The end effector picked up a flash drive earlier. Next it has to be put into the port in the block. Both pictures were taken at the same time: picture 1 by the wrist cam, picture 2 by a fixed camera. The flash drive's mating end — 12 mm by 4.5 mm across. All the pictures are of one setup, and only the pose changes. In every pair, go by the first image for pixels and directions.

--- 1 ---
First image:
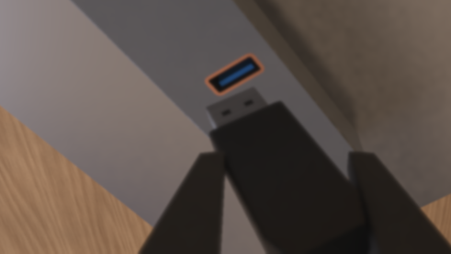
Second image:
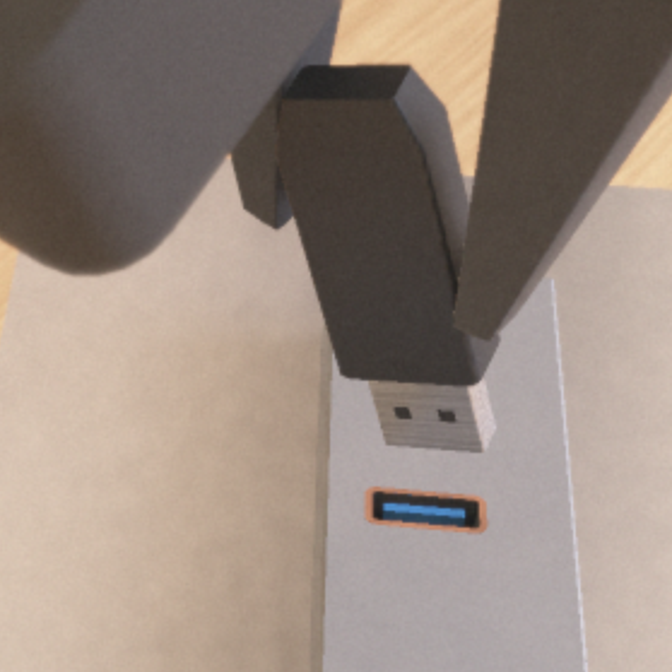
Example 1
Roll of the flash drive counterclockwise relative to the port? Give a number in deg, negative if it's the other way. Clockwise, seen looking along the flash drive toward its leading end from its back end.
-20
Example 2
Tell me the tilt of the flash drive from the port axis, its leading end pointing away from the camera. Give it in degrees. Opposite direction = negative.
12
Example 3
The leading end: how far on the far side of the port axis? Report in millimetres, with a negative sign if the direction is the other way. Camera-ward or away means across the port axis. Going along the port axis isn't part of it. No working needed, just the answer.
-2.3
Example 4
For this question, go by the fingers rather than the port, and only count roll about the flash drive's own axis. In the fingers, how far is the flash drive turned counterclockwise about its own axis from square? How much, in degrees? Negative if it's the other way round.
16
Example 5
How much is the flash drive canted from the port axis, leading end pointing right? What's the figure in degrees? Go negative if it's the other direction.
-15
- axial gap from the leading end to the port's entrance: 13.5 mm

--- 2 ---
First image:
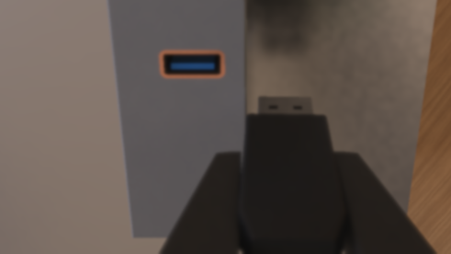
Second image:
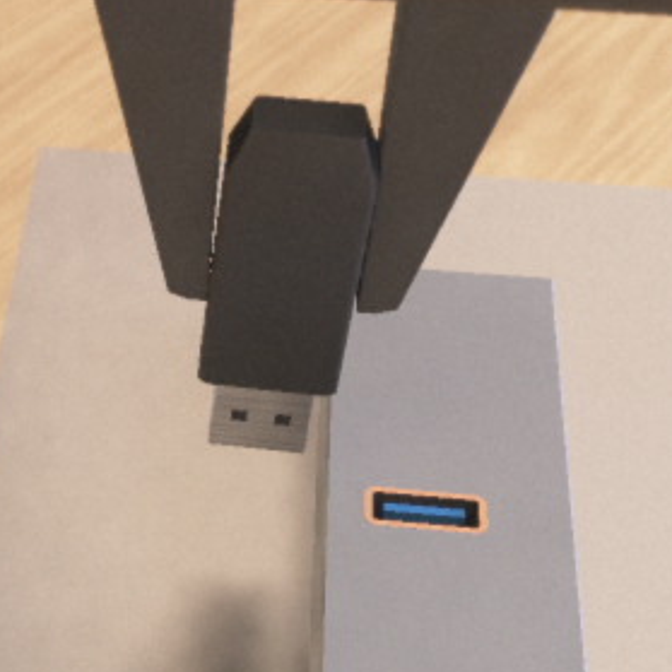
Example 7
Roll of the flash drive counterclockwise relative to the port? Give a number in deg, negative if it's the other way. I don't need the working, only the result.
0
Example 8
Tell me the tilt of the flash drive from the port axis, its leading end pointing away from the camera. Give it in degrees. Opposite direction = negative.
6
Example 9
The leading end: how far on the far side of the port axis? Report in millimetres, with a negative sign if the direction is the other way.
9.2
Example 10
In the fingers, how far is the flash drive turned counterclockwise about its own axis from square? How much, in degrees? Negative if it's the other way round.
0
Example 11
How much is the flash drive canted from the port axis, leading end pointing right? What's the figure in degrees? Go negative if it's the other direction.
2
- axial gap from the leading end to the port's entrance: 0.9 mm

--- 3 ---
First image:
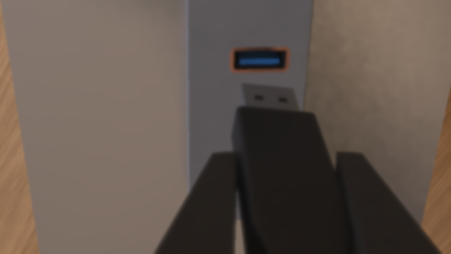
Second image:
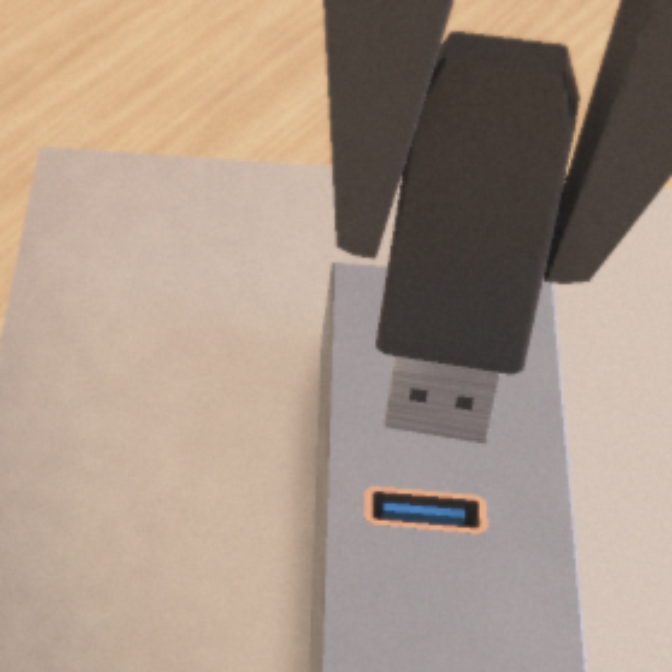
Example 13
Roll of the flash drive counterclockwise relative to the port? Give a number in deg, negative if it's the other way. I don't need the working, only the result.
-8
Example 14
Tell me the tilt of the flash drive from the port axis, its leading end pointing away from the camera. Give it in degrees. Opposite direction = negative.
0
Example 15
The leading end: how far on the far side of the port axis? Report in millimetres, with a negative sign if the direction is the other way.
2.5
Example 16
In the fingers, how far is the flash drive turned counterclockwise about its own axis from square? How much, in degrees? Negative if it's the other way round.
-10
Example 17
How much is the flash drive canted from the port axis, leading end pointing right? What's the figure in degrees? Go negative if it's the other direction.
0
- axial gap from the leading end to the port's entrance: 11.1 mm

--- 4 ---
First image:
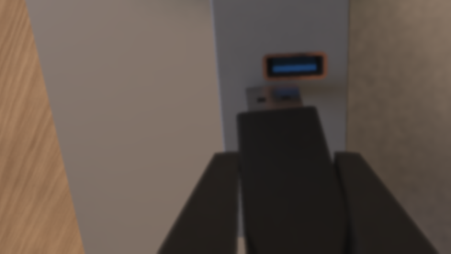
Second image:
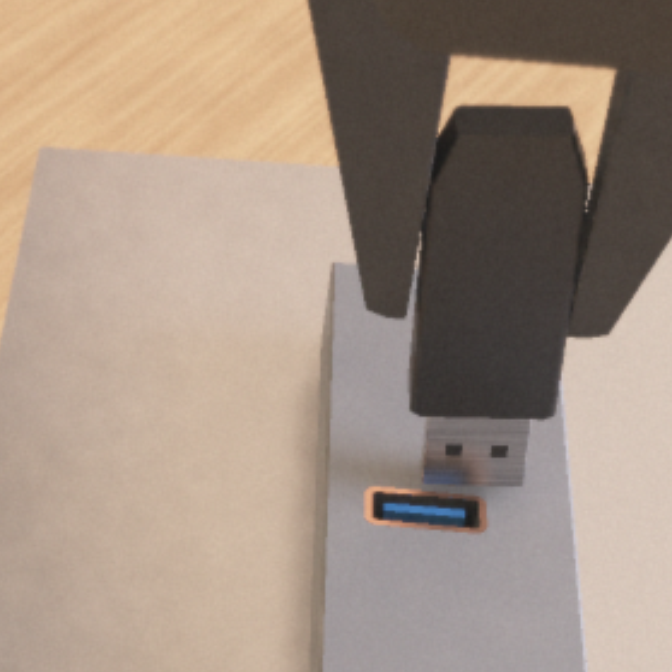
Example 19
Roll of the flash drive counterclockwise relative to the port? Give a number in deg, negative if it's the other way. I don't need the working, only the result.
1
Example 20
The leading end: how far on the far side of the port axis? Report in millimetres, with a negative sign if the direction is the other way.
5.8
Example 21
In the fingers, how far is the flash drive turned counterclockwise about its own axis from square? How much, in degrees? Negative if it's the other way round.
4
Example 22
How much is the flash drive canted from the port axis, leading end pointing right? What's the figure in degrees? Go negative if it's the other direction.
-3
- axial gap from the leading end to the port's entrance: 1.0 mm

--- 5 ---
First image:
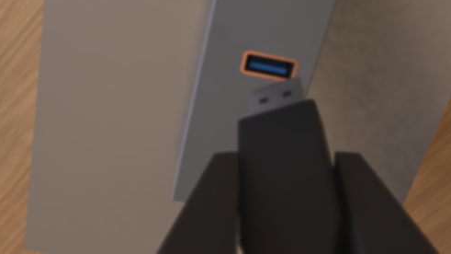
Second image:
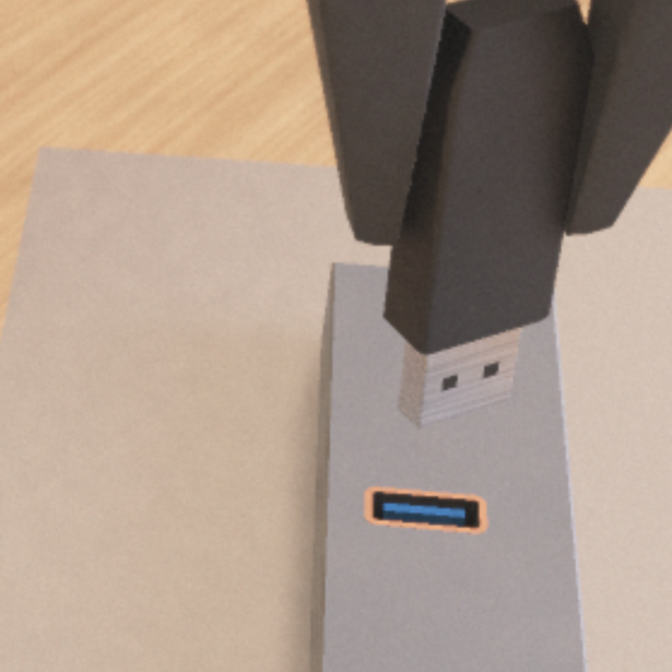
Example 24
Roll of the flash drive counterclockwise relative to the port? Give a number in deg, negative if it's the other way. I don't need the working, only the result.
31
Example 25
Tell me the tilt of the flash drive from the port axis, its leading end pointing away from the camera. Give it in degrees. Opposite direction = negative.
-2
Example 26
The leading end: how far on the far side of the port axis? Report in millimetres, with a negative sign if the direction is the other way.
-5.4
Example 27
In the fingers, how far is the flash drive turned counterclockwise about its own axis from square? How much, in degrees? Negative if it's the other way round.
19
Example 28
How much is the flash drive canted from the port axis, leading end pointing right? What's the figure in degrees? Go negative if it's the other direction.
-1
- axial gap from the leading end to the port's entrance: 20.6 mm

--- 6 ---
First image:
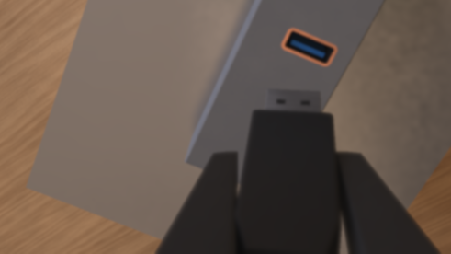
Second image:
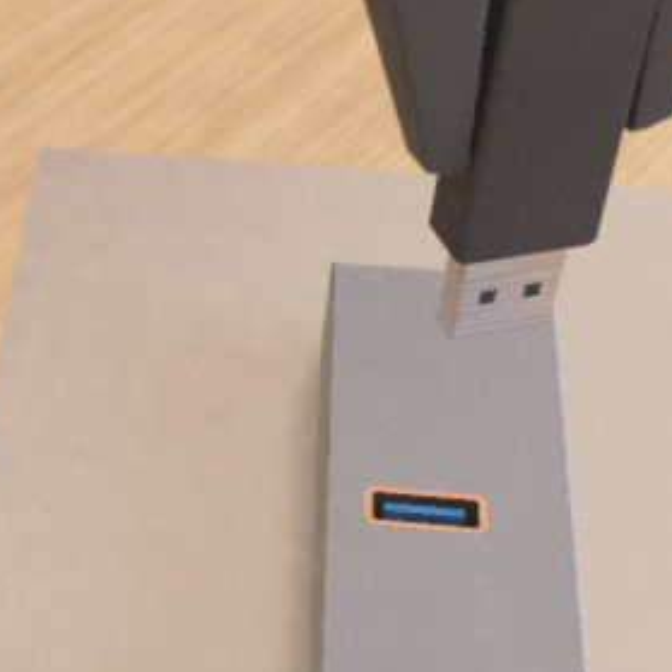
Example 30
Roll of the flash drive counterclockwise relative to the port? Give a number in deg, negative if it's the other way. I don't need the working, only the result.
23
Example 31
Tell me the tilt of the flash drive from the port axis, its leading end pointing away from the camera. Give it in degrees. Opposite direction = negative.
1
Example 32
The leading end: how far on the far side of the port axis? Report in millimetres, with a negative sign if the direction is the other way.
-0.3
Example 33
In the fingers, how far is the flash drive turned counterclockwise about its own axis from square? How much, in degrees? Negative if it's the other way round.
0
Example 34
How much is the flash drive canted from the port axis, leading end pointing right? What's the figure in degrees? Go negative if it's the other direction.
1
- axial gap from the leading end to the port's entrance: 27.5 mm
